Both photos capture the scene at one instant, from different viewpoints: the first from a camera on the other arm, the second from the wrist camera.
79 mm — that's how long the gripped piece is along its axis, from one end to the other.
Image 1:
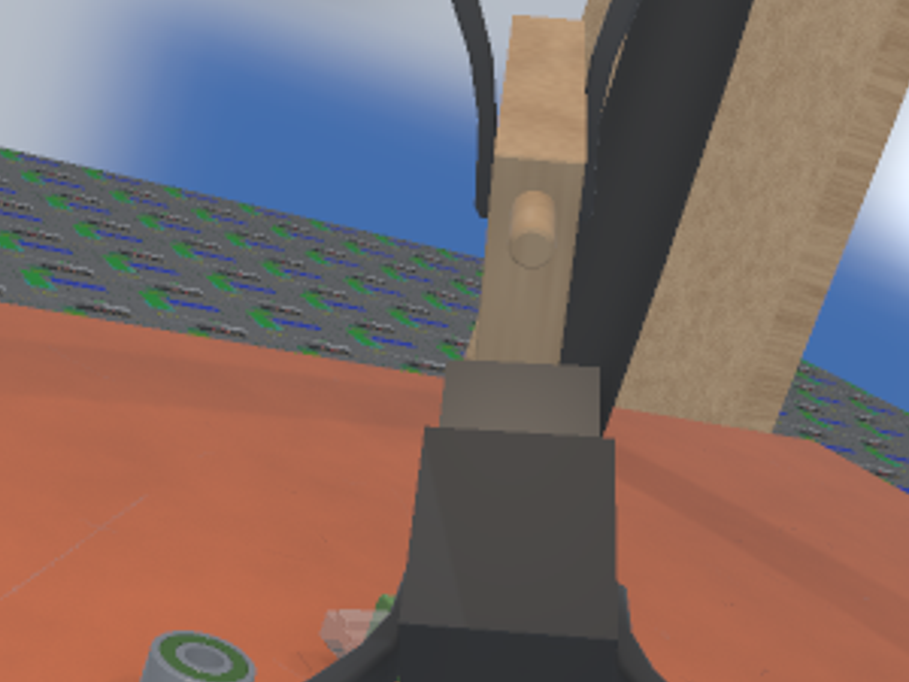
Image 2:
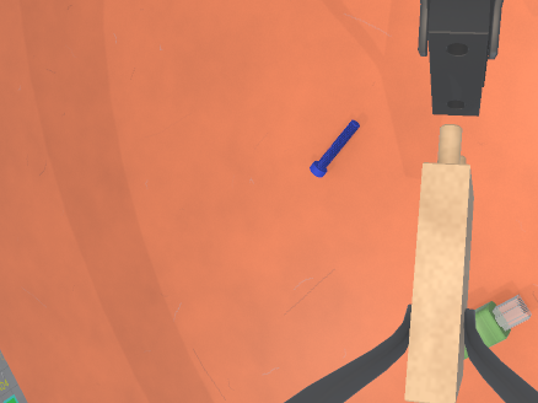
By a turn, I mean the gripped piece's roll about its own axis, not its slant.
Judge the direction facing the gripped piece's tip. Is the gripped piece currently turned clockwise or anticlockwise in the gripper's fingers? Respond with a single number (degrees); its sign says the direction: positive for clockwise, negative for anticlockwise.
3.2
